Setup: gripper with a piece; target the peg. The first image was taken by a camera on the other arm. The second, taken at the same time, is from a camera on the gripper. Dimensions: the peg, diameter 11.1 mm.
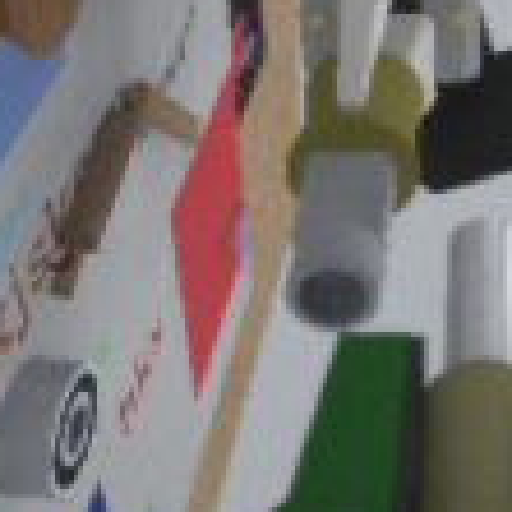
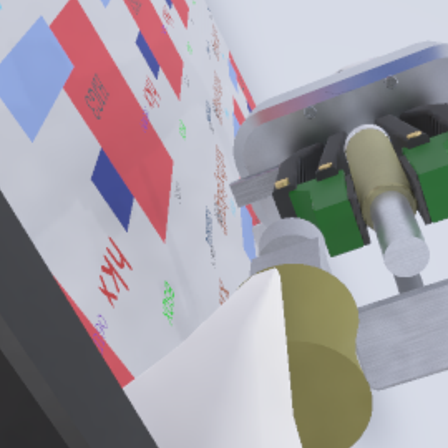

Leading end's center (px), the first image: (332, 297)
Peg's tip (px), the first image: (484, 245)
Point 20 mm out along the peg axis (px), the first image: (484, 164)
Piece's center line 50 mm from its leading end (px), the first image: (360, 121)
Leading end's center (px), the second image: (292, 248)
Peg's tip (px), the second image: (406, 257)
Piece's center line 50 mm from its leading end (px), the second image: (293, 375)
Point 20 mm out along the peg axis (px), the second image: (422, 299)
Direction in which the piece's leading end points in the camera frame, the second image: [-0.01, -0.50, 0.87]
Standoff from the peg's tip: 2.3 mm
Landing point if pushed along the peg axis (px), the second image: (291, 243)
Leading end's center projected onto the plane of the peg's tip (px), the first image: (330, 308)

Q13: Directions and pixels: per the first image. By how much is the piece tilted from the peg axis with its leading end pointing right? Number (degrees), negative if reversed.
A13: 1

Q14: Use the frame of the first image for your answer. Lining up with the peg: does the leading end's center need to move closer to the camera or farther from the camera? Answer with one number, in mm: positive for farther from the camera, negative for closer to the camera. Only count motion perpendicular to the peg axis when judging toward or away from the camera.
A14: -15.6

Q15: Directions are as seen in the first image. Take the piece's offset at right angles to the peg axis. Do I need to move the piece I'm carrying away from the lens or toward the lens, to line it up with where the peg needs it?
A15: I need to move it toward the lens.

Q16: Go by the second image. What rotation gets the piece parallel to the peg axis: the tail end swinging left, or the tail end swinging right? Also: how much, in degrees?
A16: Right, 1°

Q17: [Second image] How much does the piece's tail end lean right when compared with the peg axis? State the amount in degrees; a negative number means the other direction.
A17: -1
